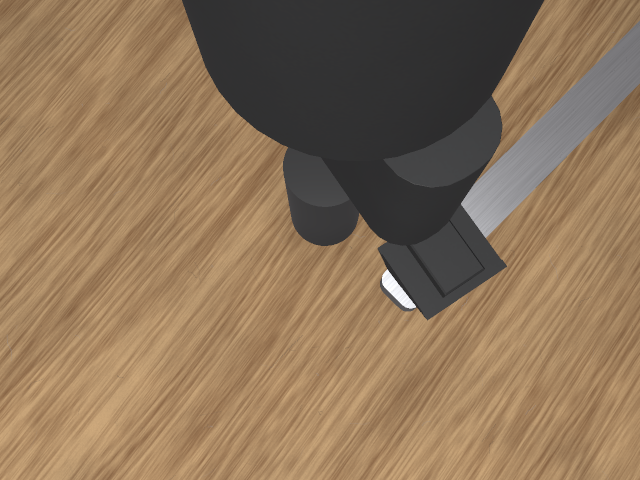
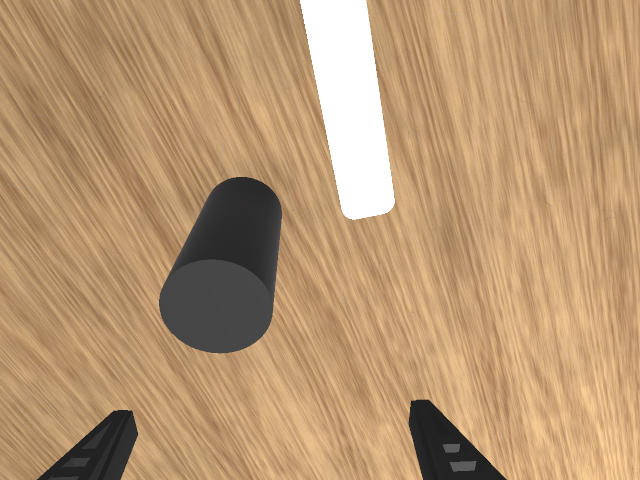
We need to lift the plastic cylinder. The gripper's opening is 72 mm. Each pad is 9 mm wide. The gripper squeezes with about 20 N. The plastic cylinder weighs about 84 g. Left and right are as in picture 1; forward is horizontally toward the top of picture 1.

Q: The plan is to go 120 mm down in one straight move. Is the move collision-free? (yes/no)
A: no
